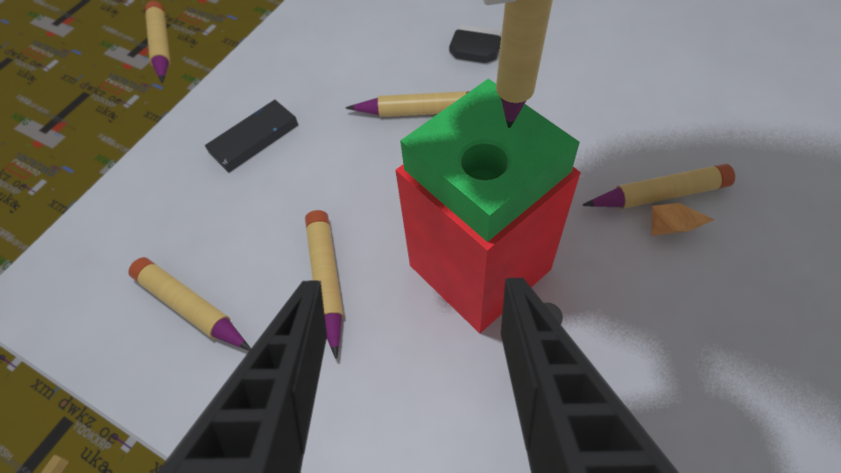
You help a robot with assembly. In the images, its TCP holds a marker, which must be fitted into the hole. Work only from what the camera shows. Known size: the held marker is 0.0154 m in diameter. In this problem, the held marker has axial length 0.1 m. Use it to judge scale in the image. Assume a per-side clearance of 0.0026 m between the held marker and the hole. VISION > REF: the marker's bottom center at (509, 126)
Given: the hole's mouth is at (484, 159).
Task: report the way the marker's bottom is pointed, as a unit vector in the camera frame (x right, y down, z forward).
[0.05, 0.44, 0.90]
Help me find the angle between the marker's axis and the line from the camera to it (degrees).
37.6
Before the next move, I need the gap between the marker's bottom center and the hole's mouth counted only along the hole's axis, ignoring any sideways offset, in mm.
6
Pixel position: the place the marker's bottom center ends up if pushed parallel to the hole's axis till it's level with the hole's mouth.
(508, 136)
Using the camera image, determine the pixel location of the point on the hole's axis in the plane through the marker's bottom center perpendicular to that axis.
(485, 150)
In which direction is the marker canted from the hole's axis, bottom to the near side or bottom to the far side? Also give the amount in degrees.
5.4 deg to the far side
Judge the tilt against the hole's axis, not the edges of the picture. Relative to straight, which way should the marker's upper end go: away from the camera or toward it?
Its upper end should go away from the camera.
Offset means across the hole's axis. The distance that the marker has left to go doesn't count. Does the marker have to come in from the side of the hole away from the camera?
Yes
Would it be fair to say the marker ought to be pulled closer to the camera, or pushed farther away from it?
pulled
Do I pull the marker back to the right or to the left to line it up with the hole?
left
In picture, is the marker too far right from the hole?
Yes
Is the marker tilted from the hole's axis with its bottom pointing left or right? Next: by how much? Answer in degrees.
1.3 deg left
